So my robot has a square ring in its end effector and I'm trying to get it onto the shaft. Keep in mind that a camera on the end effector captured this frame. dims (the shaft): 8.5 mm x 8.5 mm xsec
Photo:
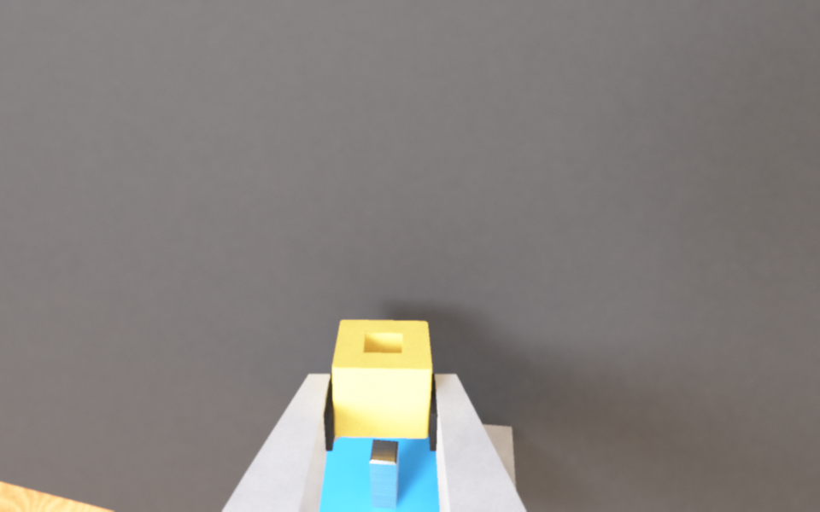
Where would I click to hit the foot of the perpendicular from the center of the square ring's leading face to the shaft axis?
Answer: (383, 402)

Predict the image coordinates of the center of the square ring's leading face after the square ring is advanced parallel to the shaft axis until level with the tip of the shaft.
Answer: (383, 456)

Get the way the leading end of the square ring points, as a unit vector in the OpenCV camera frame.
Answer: [-0.02, 0.93, 0.38]

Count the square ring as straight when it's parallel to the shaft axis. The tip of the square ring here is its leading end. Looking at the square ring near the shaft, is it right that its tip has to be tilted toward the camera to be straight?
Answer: No

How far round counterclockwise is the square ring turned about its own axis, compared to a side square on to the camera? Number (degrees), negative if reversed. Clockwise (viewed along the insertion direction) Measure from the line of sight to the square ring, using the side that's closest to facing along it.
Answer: -0.8

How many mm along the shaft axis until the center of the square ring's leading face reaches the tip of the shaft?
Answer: 25.5 mm

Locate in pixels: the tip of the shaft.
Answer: (384, 450)

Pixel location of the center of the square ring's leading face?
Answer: (382, 408)

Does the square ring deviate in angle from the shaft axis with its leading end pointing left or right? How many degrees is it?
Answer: 1.4° left

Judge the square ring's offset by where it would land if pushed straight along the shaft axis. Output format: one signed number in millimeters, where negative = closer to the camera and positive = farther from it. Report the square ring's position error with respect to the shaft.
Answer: -2.1

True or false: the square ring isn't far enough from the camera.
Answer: True

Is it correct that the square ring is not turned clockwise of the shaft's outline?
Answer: Yes
